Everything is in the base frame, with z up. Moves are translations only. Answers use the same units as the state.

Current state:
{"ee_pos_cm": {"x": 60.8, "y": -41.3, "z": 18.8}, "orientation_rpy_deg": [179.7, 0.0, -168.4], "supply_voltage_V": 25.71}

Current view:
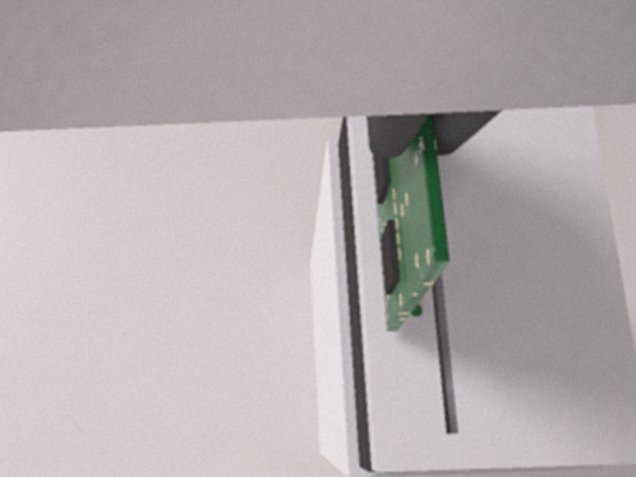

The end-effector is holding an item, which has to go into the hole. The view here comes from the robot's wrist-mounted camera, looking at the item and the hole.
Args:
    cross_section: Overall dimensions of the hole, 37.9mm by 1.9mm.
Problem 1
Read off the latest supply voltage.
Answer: 25.71 V
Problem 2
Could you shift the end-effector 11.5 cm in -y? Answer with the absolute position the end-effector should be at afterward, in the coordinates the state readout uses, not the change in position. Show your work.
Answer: Now at {"x": 60.8, "y": -41.3, "z": 18.8}
Move by {"x": 0.0, "y": -11.5, "z": 0.0}
x: 60.8 + 0.0 = 60.8
y: -41.3 - 11.5 = -52.8
z: 18.8 + 0.0 = 18.8
Final answer: {"x": 60.8, "y": -52.8, "z": 18.8}
